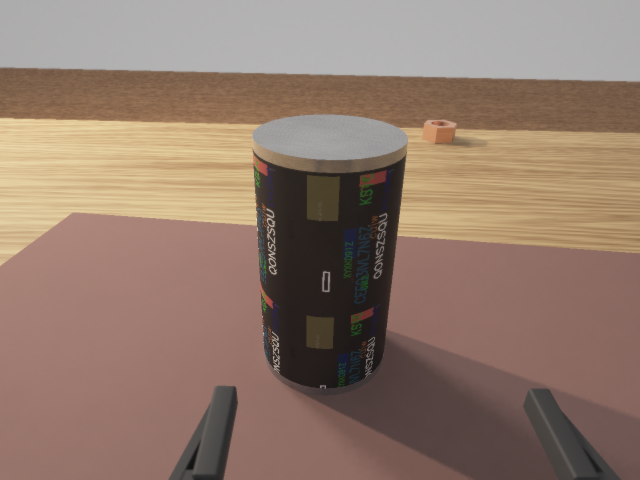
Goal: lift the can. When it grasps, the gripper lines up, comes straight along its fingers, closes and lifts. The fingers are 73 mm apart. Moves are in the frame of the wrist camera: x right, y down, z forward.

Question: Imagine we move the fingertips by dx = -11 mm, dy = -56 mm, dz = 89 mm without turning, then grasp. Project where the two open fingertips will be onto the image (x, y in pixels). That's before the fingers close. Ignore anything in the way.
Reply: [248, 202] and [410, 204]

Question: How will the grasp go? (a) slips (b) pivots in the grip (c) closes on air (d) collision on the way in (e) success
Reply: e

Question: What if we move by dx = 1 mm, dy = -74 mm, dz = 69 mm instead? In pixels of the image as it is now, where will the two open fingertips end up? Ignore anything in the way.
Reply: [270, 152] and [450, 155]

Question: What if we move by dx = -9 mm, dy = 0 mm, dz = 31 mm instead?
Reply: [228, 361] and [455, 364]
